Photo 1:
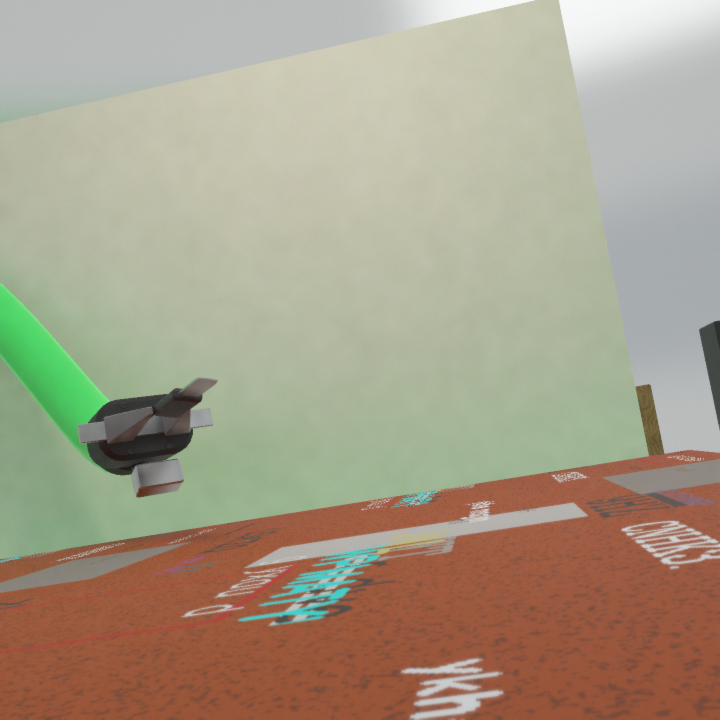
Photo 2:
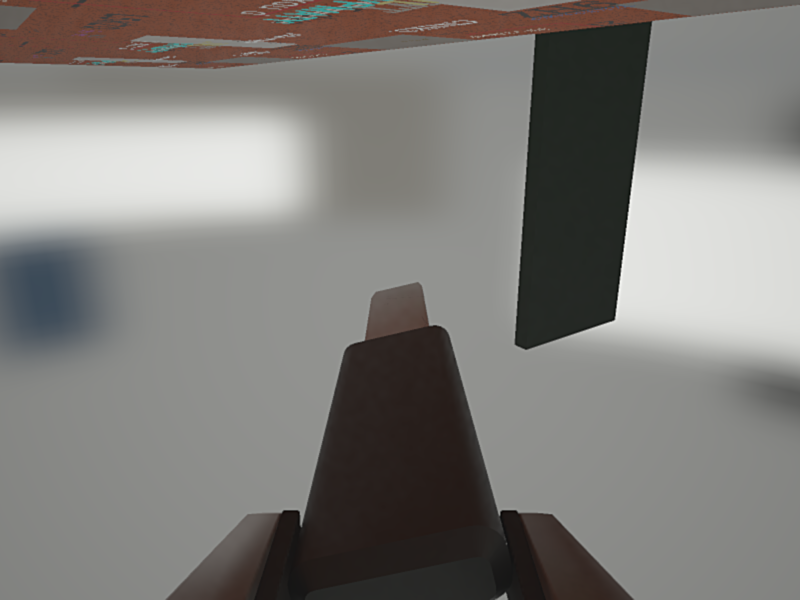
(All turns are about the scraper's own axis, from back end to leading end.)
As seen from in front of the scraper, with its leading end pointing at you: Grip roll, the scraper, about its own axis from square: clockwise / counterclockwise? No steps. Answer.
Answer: Clockwise
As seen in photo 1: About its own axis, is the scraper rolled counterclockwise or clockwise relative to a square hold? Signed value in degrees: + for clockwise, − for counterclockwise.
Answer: 13
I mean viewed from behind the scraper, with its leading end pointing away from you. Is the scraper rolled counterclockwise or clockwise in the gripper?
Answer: Counterclockwise
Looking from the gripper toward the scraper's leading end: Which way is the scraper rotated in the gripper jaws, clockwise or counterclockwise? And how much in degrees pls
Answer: 13 degrees counterclockwise
